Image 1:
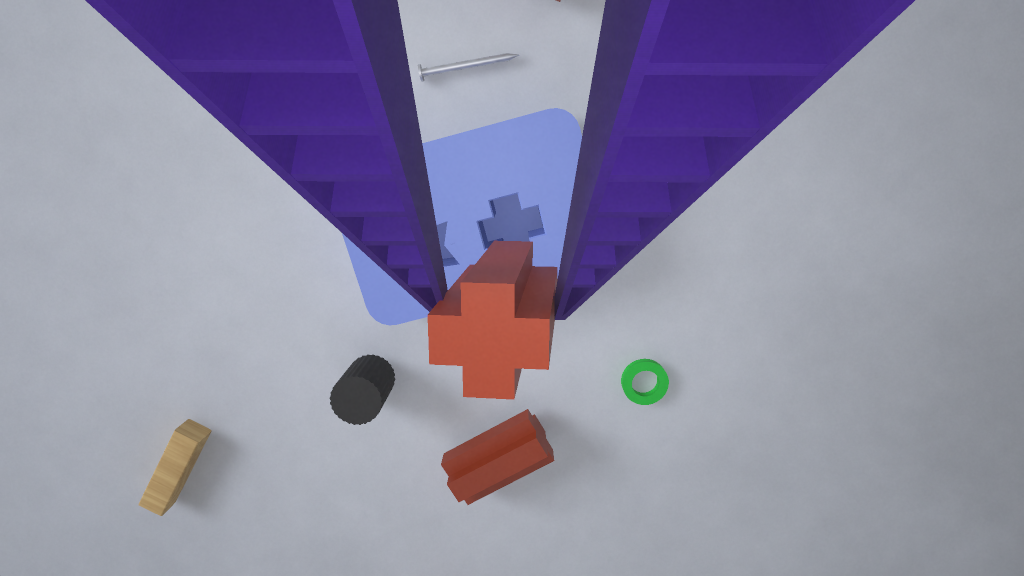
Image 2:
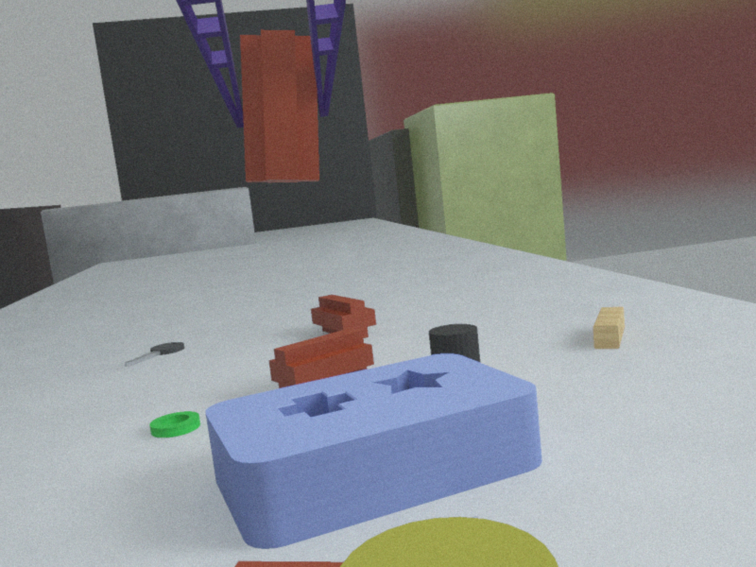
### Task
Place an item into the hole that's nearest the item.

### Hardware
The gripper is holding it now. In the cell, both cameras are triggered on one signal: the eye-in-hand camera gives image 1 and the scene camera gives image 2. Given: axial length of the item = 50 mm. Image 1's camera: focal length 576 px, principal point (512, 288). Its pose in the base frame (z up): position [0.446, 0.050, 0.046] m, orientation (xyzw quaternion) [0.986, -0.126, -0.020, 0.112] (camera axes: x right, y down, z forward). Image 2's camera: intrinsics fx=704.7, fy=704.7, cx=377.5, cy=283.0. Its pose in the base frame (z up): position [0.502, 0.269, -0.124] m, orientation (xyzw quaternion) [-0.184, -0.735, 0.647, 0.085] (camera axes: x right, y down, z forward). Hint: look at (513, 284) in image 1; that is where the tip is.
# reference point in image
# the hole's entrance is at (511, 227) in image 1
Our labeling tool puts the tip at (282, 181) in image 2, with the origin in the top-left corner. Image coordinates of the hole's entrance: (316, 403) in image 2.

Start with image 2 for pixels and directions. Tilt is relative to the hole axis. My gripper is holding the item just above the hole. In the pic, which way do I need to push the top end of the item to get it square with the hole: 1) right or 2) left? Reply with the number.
2
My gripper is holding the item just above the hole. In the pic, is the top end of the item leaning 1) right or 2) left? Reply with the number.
1
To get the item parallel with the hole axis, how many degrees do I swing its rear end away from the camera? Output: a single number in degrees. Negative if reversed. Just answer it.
-2
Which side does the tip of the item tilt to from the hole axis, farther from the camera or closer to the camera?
closer
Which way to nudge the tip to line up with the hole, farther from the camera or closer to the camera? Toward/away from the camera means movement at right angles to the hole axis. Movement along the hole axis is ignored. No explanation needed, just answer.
closer
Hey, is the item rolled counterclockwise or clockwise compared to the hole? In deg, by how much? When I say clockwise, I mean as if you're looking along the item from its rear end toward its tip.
clockwise, 15°
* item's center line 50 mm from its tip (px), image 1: (488, 341)
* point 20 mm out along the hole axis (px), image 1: (510, 233)
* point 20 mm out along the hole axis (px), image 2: (309, 351)
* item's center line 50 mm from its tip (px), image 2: (278, 40)
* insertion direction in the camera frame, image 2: [0.11, 0.98, 0.15]
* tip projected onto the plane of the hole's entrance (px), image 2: (311, 398)
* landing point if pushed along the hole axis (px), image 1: (515, 242)
